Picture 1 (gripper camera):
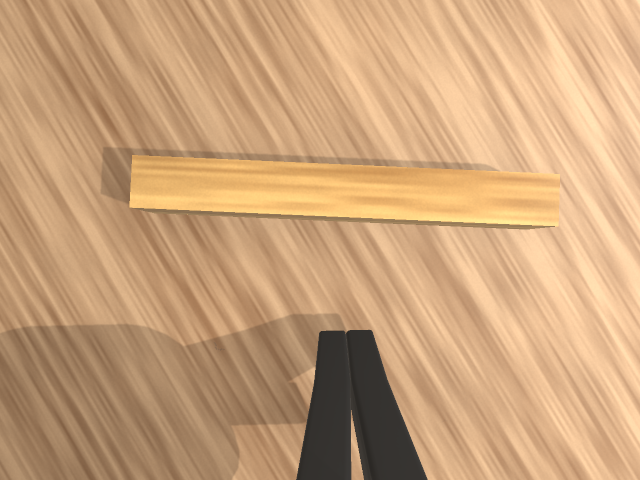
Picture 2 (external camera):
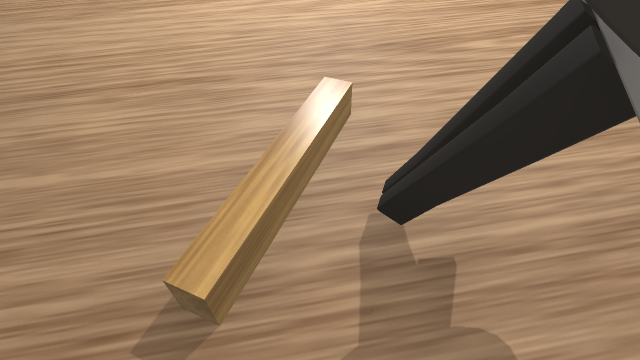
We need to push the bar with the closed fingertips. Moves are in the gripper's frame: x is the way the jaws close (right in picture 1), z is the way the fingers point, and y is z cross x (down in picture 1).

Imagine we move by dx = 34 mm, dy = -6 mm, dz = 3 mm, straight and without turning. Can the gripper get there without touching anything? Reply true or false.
true

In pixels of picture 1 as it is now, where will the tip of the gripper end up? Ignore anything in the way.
(436, 325)

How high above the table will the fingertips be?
11 mm

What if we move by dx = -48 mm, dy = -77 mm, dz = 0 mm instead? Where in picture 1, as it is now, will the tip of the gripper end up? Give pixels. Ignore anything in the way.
(183, 145)

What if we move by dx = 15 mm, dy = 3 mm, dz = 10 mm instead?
(382, 333)
